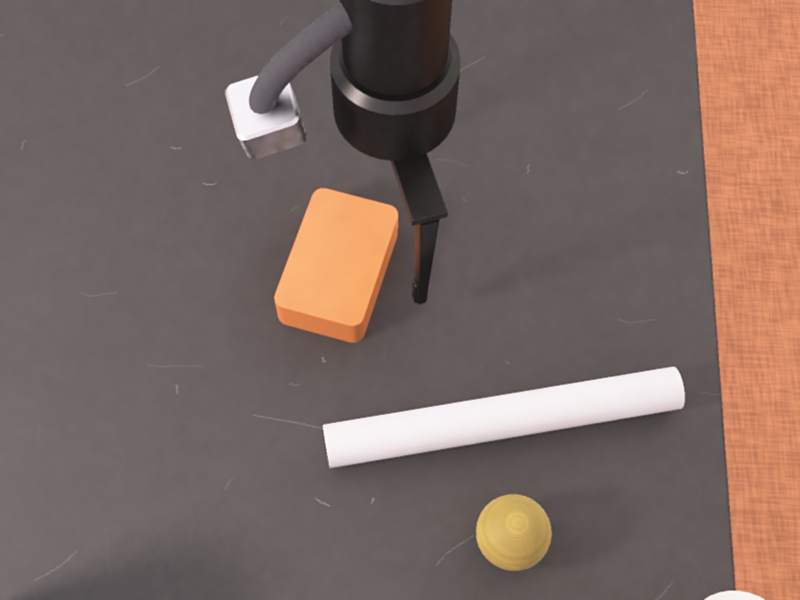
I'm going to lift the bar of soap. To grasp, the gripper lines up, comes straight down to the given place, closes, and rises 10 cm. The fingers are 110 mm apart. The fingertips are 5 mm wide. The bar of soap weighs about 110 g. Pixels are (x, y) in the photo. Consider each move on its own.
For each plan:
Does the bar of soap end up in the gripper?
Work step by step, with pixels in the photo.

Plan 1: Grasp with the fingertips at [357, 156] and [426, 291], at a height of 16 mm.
Way in: clear.
The fingers overlap it by 10 mm from their tips.
They meet a corner or a slope.
That's too steep for friction to hold.
Answer: No

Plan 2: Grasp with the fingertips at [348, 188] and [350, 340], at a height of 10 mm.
Way in: clear.
The fingers overlap it by 16 mm from their tips.
Width at the pads: 93 mm
Once gripped, the pads press on it about 10° from head-on.
Weight: about 110 g
Center of mass: [338, 264], 8 mm horizontally from the middle of where it's gripped
The pads can hold that.
Answer: Yes

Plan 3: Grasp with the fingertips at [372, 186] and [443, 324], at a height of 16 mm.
Way in: clear.
The fingers overlap it by 10 mm from their tips.
They only catch its edge, so the first finger pushes it aside.
Answer: No

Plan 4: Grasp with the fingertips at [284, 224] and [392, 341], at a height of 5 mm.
Way in: clear.
The fingers overlap it by 21 mm from their tips.
Width at the pads: 72 mm
Once gripped, the pads press on it about 25° from head-on.
Weight: about 110 g
Center of mass: [338, 264], 7 mm horizontally from the middle of where it's gripped
The pads can hold that.
Answer: Yes

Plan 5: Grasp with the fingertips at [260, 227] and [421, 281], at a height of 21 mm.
Way in: clear.
The fingers overlap it by 5 mm from their tips.
Width at the pads: 57 mm
Once gripped, the pads press on it head-on.
Weight: about 110 g
Center of mass: [338, 264], 4 mm horizontally from the middle of where it's gripped
The pads can hold that.
Answer: Yes

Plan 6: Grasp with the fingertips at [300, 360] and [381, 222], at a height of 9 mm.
Way in: a finger hits the bar of soap at [386, 211].
Answer: No
